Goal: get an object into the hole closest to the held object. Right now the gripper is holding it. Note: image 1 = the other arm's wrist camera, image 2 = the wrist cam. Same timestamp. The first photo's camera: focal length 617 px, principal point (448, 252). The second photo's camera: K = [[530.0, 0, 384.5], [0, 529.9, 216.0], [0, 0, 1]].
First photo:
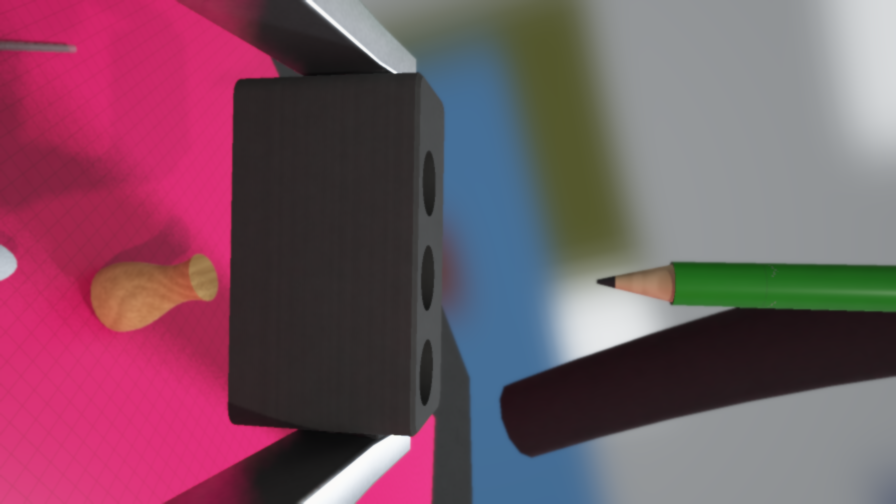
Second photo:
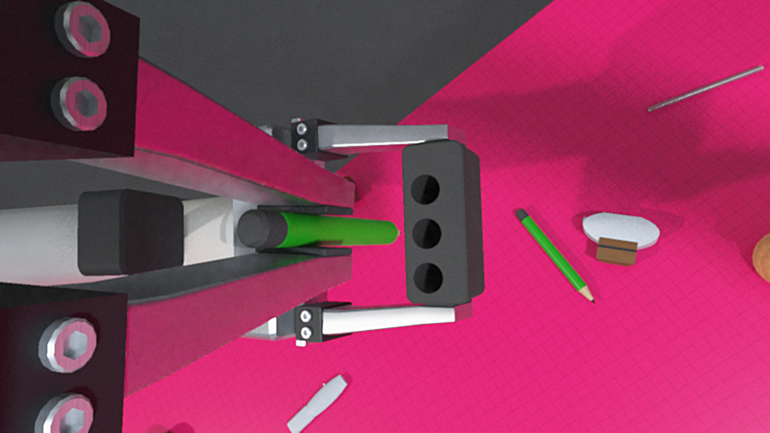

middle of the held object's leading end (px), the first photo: (596, 281)
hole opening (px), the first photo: (428, 277)
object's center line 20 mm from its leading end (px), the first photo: (709, 284)
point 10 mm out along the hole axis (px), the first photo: (478, 279)
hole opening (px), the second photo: (426, 233)
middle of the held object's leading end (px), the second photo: (400, 232)
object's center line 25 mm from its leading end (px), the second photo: (373, 232)
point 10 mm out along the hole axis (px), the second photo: (419, 233)
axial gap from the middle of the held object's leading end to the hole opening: 32.1 mm
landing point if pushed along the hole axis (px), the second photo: (426, 233)
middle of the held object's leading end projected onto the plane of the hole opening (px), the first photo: (428, 277)
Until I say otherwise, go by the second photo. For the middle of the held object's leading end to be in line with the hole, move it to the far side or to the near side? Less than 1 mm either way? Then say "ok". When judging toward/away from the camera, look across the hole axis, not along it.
ok
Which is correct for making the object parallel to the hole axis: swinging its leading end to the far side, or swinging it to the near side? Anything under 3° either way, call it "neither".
neither
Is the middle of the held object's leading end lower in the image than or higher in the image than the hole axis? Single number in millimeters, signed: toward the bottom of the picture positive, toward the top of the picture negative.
0.0
